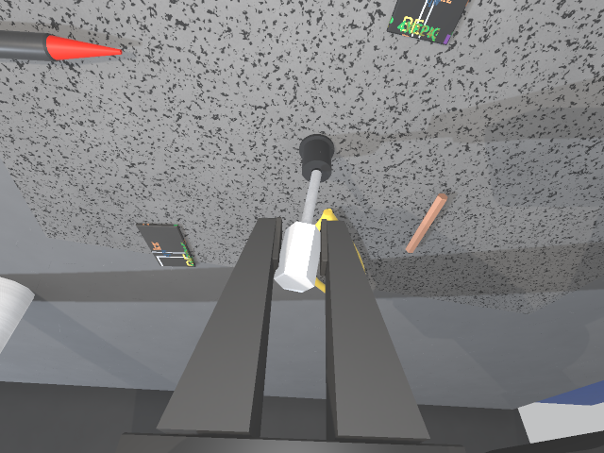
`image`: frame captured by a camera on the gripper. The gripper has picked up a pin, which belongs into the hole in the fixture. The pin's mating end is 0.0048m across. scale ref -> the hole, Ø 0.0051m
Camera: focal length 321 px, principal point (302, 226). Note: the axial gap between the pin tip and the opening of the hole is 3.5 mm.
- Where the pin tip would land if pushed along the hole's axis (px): (316, 168)
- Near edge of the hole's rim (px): (316, 168)
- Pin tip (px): (316, 173)
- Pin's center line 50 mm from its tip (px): (298, 260)
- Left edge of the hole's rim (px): (311, 172)
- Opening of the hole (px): (316, 172)
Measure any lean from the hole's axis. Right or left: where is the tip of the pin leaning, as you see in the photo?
right
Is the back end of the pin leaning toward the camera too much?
No
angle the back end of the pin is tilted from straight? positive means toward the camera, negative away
-3°
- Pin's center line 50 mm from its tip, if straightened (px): (316, 258)
